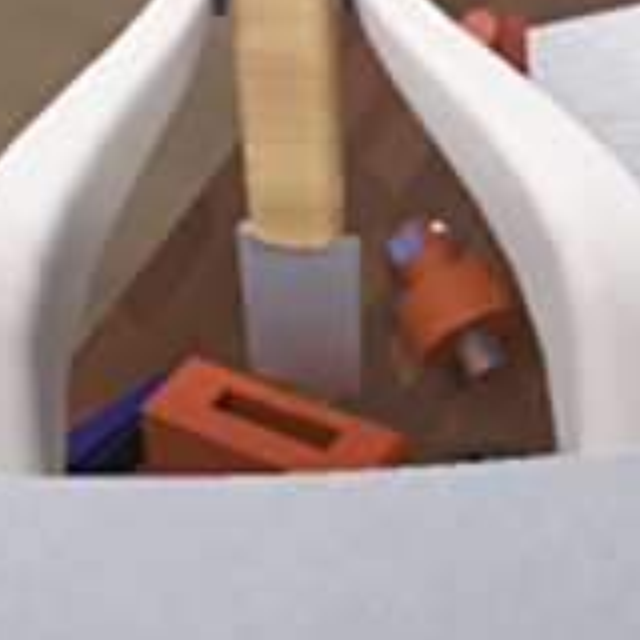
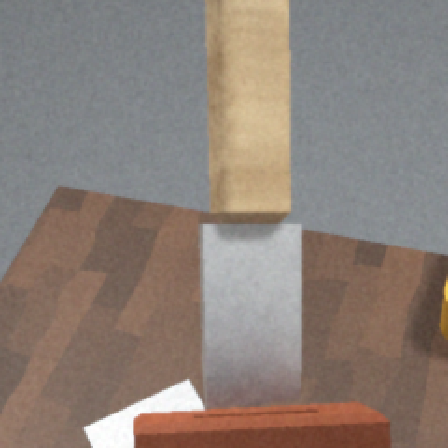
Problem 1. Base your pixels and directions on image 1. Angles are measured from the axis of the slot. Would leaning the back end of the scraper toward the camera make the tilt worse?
Yes

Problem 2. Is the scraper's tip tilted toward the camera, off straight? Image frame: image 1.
No.

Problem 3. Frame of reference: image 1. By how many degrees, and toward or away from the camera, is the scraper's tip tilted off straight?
2 degrees, away from the camera.

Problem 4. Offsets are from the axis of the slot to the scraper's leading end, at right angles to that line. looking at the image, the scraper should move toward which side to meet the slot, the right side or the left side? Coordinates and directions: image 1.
the left side

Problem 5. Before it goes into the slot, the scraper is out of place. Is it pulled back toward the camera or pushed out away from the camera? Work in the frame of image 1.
Pushed out

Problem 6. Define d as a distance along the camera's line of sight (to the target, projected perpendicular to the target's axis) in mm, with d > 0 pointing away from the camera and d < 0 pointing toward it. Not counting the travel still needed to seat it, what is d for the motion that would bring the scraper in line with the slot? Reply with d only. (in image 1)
-8

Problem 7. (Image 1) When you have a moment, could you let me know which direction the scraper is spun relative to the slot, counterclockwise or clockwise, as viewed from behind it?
Counterclockwise
